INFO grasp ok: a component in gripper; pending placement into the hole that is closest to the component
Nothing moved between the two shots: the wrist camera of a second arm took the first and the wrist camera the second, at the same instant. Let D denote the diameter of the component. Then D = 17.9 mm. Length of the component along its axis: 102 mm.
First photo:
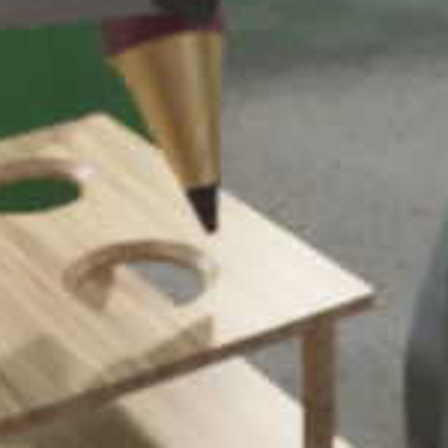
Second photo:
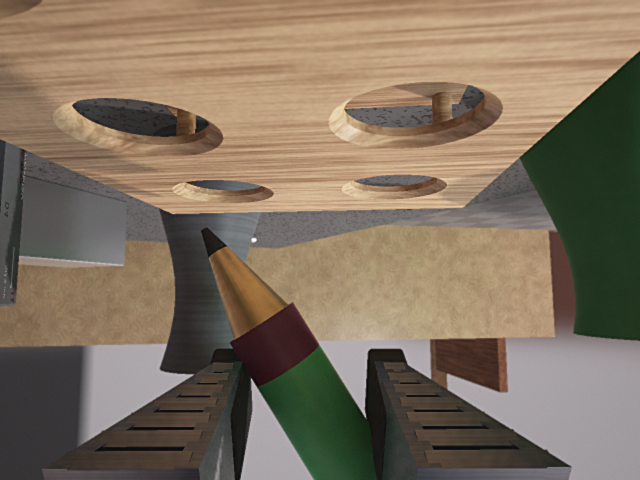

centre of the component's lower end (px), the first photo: x=212, y=234
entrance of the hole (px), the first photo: x=140, y=275
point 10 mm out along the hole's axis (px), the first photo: x=135, y=212
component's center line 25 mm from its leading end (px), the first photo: x=171, y=60
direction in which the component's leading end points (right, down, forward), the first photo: [0.21, 0.97, -0.10]
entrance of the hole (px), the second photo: x=224, y=192
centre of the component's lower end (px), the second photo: x=204, y=229
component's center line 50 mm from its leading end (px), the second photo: x=313, y=404
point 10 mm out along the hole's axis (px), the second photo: x=223, y=236
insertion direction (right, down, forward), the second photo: [0.00, -0.99, 0.11]
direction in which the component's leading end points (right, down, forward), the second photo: [-0.53, -0.84, 0.05]
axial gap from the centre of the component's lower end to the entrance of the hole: 7.2 mm
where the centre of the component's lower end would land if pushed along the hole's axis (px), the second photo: x=204, y=200
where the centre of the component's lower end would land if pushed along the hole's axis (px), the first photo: x=214, y=280
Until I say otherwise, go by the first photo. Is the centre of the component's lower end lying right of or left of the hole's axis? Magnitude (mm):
right, 10.4 mm
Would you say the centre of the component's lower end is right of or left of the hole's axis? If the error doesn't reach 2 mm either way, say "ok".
right
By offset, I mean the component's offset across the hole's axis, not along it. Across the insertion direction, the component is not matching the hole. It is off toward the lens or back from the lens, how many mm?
Toward the lens, 2.8 mm.
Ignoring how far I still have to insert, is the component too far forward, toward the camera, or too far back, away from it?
It's too far forward.
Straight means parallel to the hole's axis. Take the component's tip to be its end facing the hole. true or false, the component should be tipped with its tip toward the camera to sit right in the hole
false
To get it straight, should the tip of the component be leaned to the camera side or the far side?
Lean it 31° to the far side.
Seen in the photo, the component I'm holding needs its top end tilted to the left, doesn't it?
No
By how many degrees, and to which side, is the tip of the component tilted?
9° to the right
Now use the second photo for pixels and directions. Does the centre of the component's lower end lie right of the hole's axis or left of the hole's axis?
left
